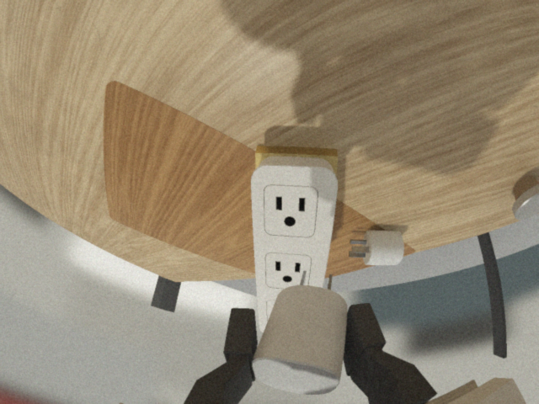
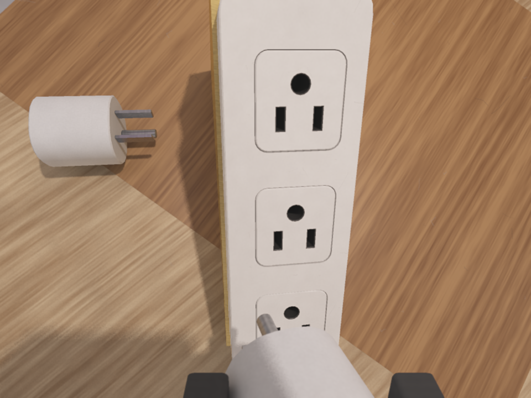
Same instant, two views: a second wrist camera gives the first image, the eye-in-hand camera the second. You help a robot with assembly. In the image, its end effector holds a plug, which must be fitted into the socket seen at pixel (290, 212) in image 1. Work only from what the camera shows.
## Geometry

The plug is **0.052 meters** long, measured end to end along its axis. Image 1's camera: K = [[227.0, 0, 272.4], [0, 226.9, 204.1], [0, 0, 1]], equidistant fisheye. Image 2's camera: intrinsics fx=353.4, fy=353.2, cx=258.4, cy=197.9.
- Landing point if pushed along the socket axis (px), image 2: (251, 278)
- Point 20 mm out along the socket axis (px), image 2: (303, 362)
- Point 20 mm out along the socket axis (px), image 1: (287, 230)
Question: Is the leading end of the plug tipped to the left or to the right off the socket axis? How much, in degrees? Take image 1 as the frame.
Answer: 8° right
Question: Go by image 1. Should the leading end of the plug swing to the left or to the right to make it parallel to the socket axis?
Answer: Left
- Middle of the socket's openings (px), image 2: (291, 324)
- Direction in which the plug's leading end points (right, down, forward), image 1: [0.28, -0.43, 0.86]
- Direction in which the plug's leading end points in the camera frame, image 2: [-0.28, -0.33, 0.90]
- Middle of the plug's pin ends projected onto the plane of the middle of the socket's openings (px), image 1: (315, 249)
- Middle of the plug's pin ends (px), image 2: (263, 334)
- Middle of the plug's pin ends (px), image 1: (316, 283)
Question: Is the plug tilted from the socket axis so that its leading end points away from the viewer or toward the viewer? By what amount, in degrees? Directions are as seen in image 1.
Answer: 1° toward
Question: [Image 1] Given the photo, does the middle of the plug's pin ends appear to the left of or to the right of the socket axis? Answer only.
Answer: Right
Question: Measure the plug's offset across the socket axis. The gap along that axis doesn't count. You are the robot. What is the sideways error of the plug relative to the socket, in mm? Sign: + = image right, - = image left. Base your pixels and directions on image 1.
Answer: +16 mm
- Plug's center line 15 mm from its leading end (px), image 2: (279, 372)
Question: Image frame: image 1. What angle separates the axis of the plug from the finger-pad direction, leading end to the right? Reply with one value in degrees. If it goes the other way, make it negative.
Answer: 16
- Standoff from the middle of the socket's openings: 30 mm
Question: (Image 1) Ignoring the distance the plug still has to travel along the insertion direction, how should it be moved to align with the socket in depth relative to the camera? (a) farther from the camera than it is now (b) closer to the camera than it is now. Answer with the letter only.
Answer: b
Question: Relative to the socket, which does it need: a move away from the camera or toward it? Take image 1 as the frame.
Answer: toward
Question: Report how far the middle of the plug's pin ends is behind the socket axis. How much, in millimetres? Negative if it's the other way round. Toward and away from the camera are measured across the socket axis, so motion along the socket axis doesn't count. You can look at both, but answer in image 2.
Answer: -27
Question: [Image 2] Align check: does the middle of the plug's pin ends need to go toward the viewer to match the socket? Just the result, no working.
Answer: No
